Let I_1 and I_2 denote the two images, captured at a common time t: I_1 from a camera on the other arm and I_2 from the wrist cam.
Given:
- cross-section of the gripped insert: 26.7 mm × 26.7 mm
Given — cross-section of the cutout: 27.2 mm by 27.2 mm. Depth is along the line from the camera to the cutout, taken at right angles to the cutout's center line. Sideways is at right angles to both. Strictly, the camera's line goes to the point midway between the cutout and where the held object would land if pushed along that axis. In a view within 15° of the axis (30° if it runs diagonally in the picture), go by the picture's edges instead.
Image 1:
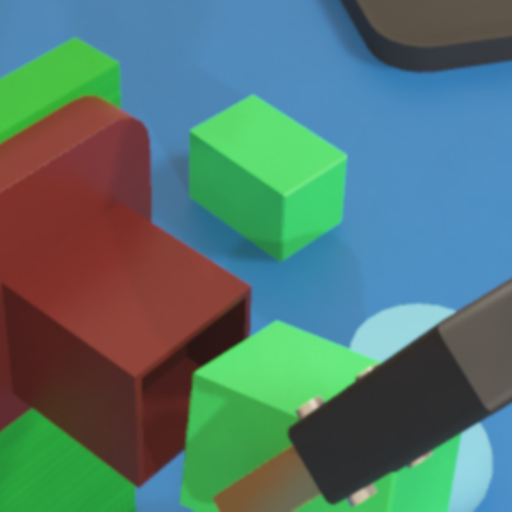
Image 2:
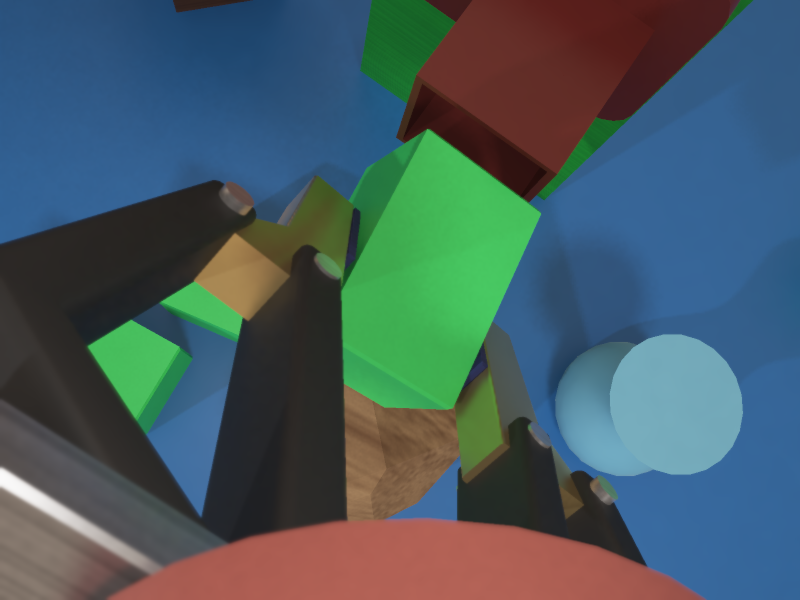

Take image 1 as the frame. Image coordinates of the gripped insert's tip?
[227, 408]

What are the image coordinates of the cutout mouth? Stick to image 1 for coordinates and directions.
[195, 387]

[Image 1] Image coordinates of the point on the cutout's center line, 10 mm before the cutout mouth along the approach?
[235, 415]

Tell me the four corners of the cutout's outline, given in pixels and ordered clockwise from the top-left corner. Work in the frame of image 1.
[141, 378], [246, 296], [243, 395], [144, 478]

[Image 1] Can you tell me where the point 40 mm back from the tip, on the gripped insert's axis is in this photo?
[417, 491]

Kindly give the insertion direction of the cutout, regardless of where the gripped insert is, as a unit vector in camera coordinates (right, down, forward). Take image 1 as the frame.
[-0.78, -0.42, 0.47]

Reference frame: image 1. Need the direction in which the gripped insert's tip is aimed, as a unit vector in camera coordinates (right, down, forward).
[-0.86, -0.27, 0.44]

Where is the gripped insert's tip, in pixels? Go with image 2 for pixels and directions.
[450, 186]

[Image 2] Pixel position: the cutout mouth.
[468, 154]

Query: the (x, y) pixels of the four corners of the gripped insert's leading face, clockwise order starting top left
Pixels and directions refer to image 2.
[371, 166], [430, 129], [538, 209], [468, 234]

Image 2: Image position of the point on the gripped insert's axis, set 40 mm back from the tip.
[359, 368]

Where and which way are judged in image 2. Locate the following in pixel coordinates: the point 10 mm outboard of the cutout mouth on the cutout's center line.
[440, 193]

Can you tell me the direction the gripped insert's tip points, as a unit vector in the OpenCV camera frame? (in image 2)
[0.43, -0.85, 0.31]

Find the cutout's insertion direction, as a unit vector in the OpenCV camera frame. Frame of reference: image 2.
[0.56, -0.80, 0.21]

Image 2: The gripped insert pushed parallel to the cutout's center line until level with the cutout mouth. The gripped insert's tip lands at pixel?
[471, 158]

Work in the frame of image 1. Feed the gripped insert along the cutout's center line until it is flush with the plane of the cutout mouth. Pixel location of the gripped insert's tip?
[198, 389]

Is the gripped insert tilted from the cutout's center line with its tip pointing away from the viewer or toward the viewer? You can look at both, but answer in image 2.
away

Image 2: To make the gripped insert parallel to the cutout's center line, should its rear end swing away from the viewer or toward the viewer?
away

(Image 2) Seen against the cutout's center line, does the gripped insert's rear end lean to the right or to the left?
right

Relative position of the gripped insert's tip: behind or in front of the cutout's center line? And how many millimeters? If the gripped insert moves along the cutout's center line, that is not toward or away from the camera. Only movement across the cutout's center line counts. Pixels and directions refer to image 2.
behind, 1.1 mm

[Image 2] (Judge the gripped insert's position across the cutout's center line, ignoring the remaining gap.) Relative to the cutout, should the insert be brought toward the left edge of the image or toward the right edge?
It should be brought toward the left edge.

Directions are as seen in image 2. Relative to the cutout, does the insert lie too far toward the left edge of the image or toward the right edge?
It lies too far toward the right edge.

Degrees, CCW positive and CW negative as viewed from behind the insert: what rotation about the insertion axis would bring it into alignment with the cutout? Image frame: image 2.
17°

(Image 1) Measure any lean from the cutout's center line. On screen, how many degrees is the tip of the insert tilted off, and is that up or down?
10°, down

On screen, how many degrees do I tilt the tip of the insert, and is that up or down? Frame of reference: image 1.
10°, up
